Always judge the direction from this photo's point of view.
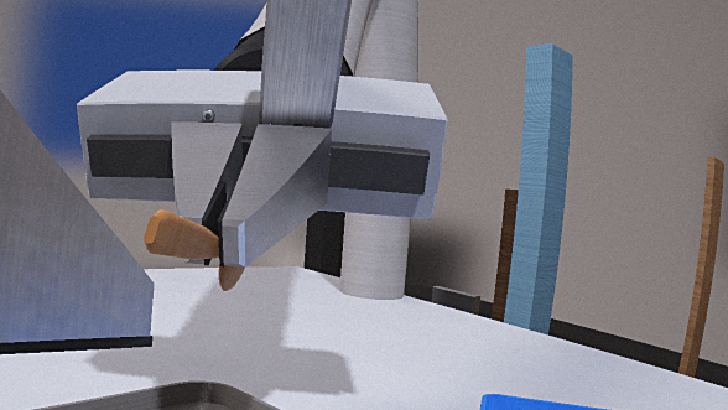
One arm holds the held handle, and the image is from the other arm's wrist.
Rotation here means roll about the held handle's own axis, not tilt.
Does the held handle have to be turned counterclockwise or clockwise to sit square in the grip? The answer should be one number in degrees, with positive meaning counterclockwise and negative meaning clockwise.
13

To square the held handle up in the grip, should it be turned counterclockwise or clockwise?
Counterclockwise
